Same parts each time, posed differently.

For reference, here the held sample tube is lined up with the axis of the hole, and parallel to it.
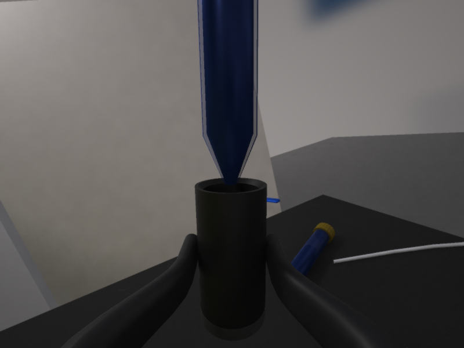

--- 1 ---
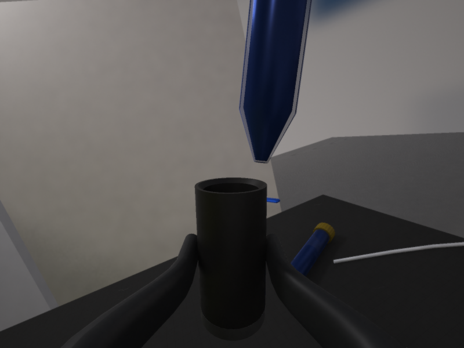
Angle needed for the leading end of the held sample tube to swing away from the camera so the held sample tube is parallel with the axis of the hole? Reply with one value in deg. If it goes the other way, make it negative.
2
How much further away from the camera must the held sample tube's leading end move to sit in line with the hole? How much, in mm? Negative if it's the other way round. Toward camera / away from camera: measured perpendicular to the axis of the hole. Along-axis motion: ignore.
0.9
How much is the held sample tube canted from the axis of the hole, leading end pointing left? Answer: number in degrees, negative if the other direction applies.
6

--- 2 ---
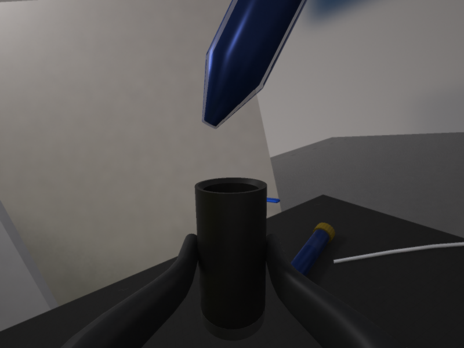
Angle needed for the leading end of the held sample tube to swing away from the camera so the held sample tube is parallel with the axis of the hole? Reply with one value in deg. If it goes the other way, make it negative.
4
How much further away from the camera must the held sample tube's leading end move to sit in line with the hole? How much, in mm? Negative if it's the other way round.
9.5
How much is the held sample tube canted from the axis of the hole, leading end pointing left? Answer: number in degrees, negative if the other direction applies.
28

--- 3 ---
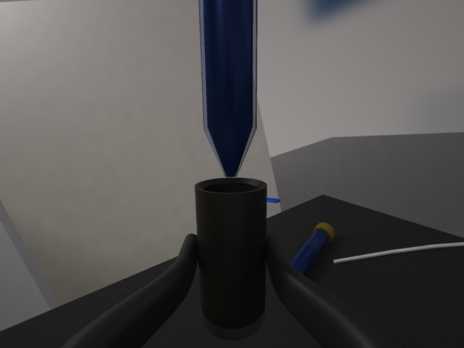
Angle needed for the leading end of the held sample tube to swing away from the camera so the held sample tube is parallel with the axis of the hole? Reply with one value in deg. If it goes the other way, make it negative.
0
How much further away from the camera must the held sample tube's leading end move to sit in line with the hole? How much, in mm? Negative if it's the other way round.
-3.1
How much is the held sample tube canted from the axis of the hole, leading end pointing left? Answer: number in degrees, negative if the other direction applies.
0
